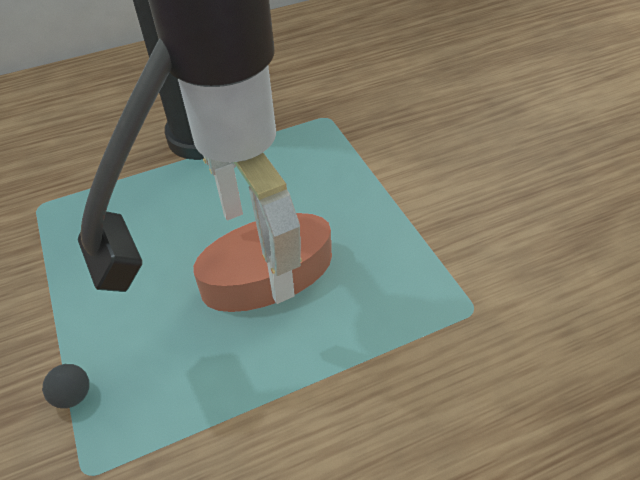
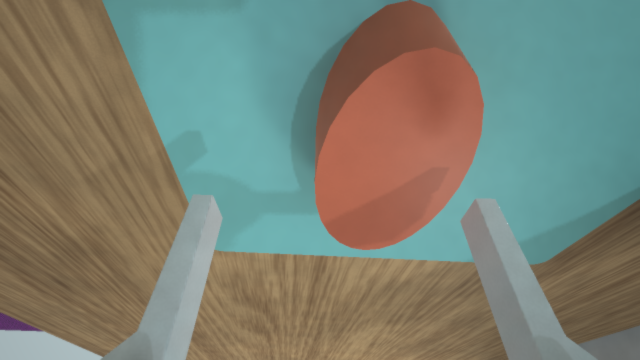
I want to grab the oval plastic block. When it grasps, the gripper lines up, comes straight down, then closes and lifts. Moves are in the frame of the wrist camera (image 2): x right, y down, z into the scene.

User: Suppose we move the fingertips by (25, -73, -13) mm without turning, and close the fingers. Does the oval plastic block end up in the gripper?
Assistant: No.
